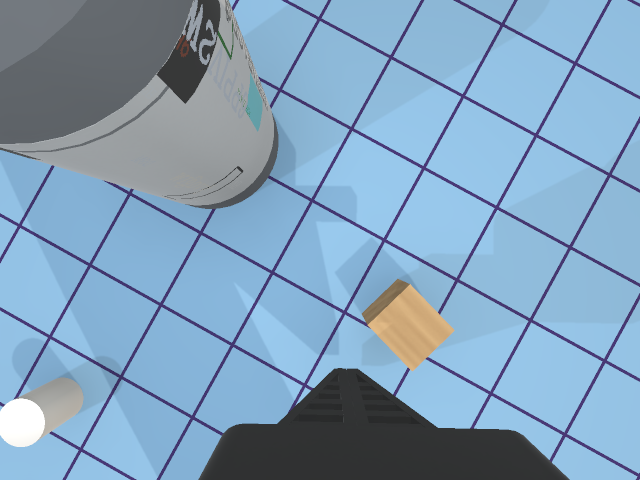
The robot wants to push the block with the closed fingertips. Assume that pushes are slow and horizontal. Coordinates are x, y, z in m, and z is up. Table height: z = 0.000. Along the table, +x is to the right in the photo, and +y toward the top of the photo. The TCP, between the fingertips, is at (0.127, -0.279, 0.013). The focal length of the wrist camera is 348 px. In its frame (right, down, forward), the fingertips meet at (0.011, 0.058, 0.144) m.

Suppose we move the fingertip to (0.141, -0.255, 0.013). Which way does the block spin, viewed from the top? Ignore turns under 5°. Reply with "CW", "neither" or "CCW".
CW
